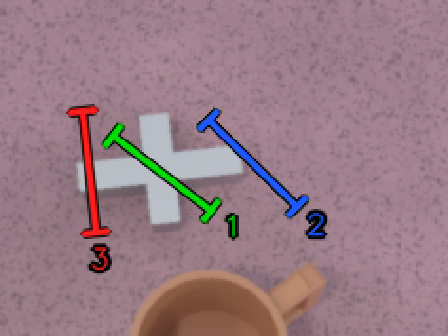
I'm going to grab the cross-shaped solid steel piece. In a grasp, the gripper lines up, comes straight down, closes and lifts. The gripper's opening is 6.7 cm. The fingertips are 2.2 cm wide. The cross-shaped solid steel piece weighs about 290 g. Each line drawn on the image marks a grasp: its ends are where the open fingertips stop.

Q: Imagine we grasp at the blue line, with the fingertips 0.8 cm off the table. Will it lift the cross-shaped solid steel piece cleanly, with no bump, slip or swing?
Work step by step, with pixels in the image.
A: Open fingertips: (208, 119) and (296, 206)
Way in: clear.
The fingers overlap it by 1.1 cm from their tips.
They meet a corner or a slope.
That's too steep for friction to hold.
Answer: No.
